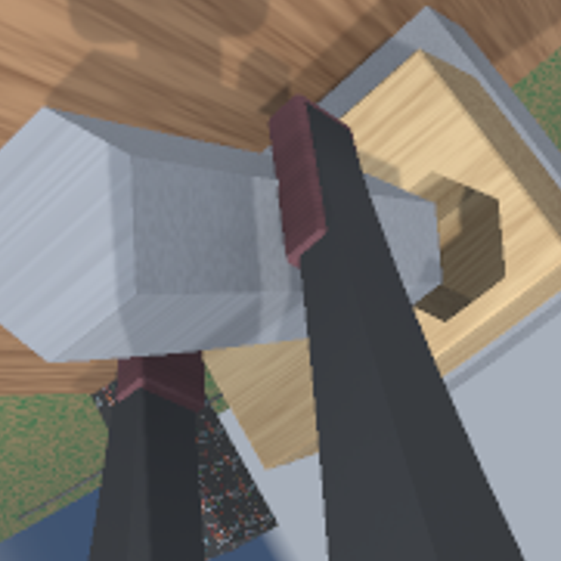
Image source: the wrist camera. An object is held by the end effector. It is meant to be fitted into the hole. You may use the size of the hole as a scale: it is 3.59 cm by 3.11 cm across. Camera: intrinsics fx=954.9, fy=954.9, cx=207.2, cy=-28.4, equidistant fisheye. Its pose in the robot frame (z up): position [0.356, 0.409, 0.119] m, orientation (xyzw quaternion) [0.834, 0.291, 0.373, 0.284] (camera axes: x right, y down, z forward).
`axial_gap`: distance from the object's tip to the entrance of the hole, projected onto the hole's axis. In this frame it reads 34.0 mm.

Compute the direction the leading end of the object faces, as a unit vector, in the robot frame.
[1.00, 0.02, 0.00]
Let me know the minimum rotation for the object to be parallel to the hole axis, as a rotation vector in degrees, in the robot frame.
[0, 0, 0]
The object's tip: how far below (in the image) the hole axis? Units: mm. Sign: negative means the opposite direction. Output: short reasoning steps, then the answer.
Leading end at (375, 250), hole at (438, 246)
Gap along the axis ≈ 34.0 mm
Pushed straight in, it lands at (436, 251)
Its miss has a component of 5.1 px toward the bottom of the picture
Scale that way ≈ 4.26 px/mm
Offset = 5.1 / 4.26 = 1.2 mm
Final answer: +1.2
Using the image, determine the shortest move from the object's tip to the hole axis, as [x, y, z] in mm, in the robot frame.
[0.0, 1.2, -0.6]
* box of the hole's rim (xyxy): [376, 174, 505, 318]
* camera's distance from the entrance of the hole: 22.6 cm
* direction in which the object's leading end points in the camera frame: [0.57, 0.26, 0.78]
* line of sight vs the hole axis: 21°
